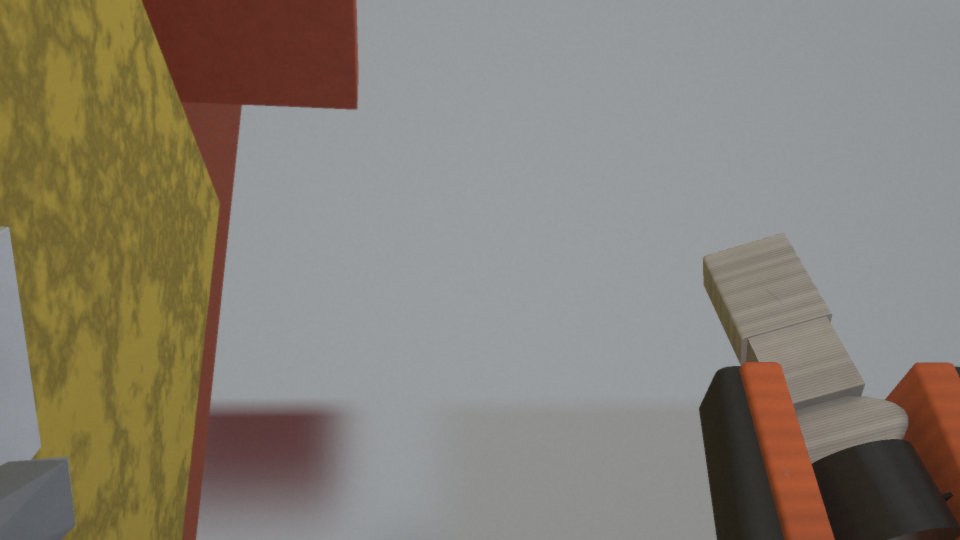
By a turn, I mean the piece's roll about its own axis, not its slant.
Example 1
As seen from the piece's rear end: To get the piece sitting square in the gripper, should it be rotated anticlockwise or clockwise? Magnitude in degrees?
15° clockwise
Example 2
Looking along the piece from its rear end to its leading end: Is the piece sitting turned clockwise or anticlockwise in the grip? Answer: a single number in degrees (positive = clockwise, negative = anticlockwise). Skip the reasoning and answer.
-15
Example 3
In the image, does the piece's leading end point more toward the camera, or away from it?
Away
